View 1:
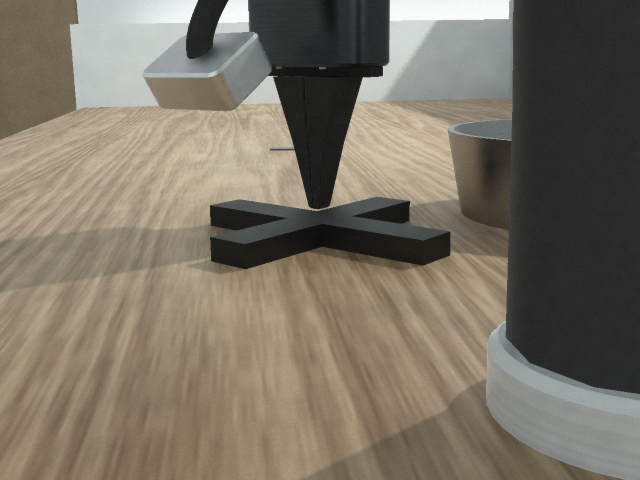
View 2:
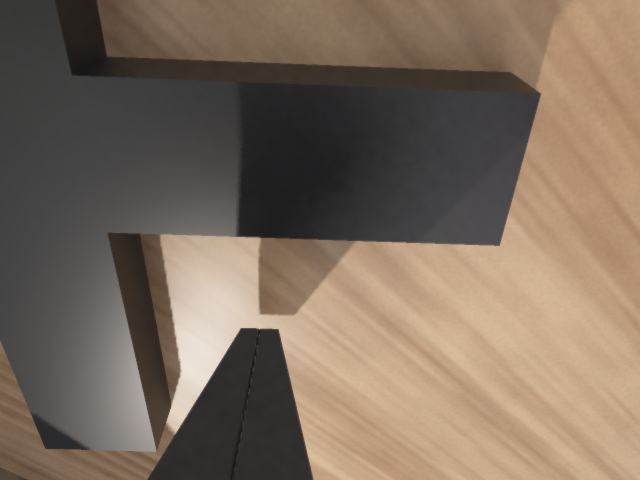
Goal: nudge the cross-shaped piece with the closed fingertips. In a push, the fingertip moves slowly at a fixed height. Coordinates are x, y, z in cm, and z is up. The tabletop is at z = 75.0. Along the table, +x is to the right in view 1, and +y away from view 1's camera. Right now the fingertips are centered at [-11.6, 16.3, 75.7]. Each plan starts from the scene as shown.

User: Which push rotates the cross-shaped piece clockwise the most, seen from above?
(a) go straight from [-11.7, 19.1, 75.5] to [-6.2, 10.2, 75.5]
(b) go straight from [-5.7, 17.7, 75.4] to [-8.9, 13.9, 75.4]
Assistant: (a)

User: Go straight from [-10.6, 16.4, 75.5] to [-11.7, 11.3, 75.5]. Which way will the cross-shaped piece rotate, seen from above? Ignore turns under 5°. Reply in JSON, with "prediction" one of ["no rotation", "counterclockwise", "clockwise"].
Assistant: {"prediction": "no rotation"}

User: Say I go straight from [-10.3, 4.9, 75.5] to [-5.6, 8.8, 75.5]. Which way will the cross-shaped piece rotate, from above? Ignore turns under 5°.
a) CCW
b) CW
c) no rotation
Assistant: a

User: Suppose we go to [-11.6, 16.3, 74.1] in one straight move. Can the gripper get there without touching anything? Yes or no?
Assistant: No

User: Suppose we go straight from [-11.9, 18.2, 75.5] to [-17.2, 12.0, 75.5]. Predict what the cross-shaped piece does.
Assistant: It slides, and turns counterclockwise by about 30° (seen from above).

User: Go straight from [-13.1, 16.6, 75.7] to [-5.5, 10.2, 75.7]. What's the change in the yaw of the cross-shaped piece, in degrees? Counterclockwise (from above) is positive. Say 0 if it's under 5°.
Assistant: -44
